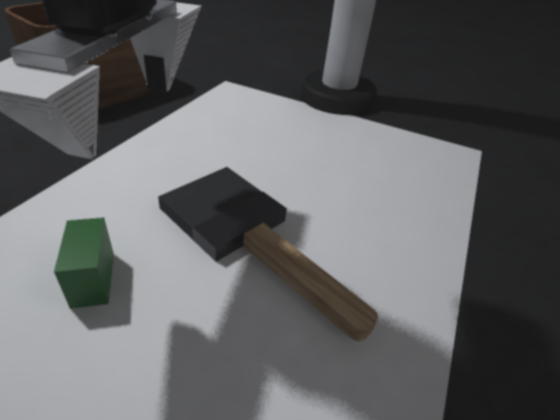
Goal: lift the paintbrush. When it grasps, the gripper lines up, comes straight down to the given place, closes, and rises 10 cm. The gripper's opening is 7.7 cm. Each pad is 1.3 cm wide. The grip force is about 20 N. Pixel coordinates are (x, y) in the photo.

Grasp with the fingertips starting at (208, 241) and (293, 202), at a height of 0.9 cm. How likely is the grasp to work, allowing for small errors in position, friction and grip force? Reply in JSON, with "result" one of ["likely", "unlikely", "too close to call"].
{"result": "unlikely"}
